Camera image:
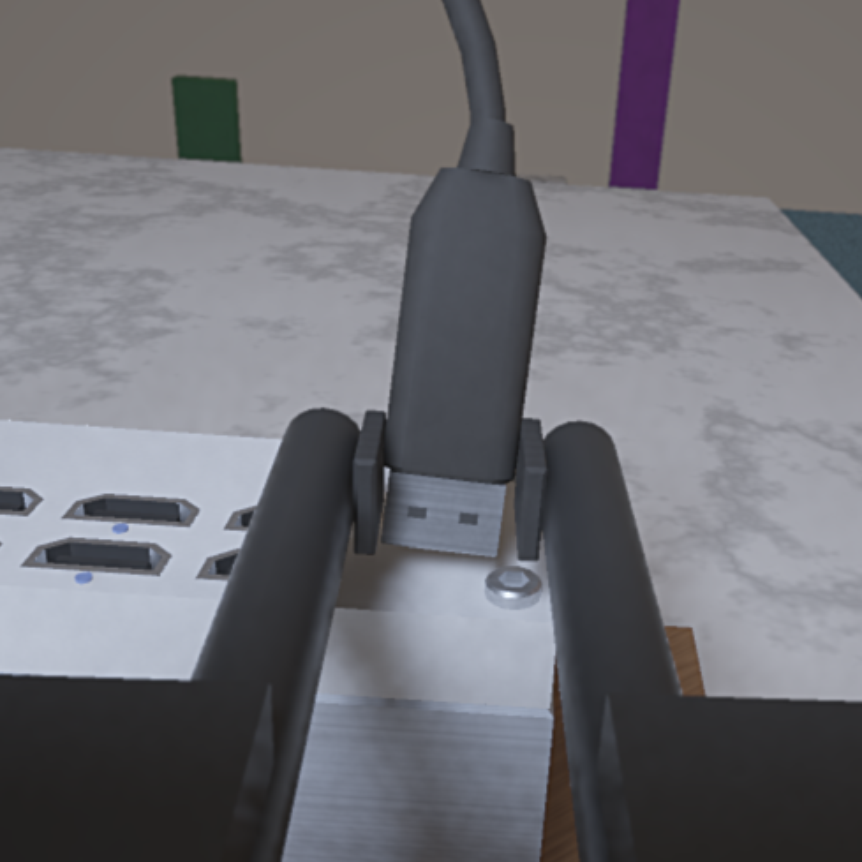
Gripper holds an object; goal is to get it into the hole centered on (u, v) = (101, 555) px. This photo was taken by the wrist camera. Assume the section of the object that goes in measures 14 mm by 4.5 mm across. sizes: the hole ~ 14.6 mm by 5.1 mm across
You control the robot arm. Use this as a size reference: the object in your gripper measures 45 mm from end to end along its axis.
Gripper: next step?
Tilt the object's rear end 9.1° left and 19.5° closer to the camera, pivoting on its tip. Turn it 4.0° clockwise, as seen from its rear end. Move the object 40 mm left and 11 mm farther from the camera. Then slide it straight in.
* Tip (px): [438, 547]
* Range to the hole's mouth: 13.9 cm
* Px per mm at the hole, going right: 8.7
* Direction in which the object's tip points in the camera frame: [-0.13, 0.99, 0.10]
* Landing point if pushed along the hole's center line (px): [437, 576]
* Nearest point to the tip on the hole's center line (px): [97, 525]
